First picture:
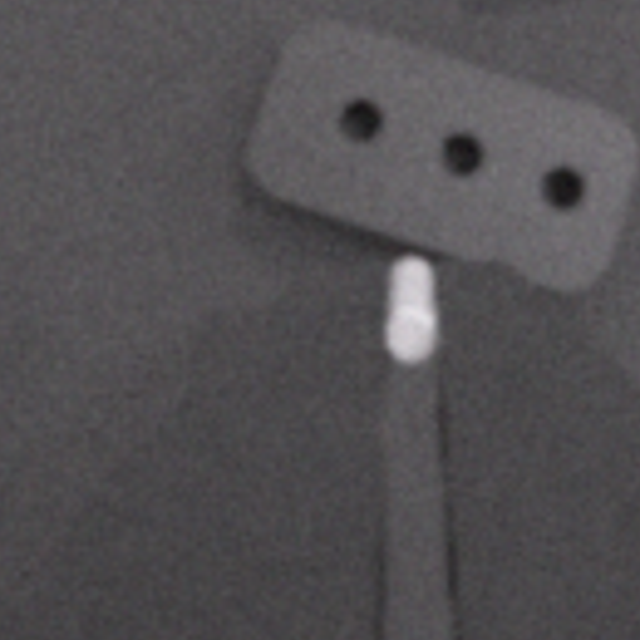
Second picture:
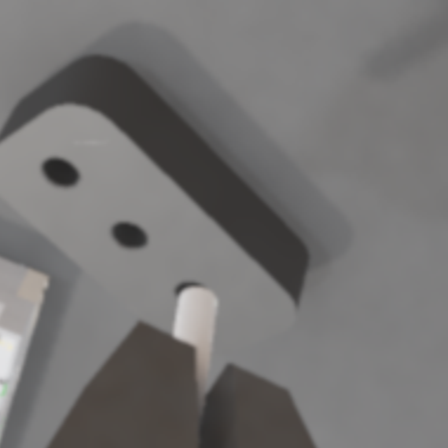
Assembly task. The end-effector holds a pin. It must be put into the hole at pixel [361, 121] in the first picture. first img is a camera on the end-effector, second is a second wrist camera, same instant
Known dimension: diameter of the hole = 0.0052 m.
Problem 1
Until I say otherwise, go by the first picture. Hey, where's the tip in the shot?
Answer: [411, 278]
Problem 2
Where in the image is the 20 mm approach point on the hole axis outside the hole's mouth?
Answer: [365, 93]
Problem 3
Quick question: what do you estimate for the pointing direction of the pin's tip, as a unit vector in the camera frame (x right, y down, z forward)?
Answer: [0.04, -0.03, 1.00]
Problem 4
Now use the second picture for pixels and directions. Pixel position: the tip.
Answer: [198, 300]
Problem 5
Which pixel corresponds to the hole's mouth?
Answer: [193, 295]
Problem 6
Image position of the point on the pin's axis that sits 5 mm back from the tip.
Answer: [194, 328]
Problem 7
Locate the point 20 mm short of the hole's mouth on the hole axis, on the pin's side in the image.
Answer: [156, 404]
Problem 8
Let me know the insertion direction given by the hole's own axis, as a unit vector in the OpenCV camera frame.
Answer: [0.24, -0.71, 0.66]
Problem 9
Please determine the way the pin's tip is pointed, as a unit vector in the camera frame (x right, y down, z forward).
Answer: [0.11, -0.64, 0.76]
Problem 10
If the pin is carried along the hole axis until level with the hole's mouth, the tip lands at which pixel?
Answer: [231, 199]
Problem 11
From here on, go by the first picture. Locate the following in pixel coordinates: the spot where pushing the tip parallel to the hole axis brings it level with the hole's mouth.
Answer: [401, 281]
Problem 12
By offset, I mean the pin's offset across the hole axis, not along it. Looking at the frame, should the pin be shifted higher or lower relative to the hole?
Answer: Higher
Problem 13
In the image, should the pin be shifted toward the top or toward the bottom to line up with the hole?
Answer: Toward the top
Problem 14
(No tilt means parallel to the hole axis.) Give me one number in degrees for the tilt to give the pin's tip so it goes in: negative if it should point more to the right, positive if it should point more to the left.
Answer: +3.7°
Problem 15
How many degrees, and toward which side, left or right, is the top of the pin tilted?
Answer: 3.7 degrees, left
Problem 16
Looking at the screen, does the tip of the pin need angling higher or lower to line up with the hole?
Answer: Lower
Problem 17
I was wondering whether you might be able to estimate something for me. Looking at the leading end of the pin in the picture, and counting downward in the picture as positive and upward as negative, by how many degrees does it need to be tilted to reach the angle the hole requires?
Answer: +10.1°
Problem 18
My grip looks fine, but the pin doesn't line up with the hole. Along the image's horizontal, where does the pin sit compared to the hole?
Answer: To the right of it.
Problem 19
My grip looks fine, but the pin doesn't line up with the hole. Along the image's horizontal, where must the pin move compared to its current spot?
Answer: To the left of it.
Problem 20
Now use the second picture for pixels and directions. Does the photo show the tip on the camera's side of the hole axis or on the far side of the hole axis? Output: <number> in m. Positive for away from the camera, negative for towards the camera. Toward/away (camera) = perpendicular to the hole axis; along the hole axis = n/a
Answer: -0.0206
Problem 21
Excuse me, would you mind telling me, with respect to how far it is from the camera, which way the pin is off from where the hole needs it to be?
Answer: Too near the camera
